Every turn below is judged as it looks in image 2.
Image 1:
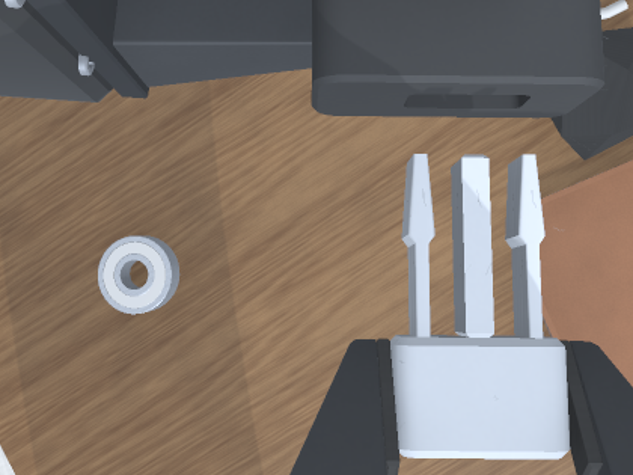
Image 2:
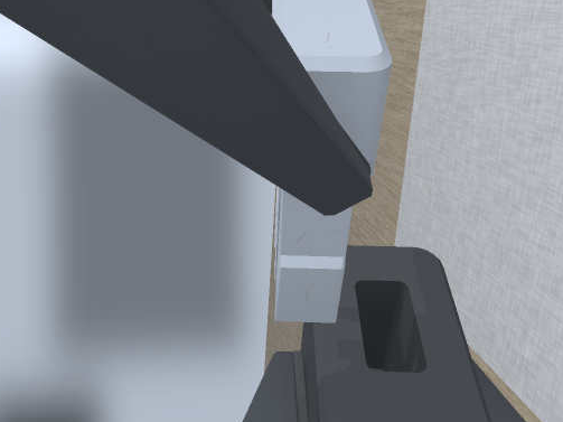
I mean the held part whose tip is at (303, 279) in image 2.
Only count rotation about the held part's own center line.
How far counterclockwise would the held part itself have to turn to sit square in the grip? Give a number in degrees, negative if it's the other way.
0
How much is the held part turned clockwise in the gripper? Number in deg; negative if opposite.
0
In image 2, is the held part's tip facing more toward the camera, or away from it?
Away
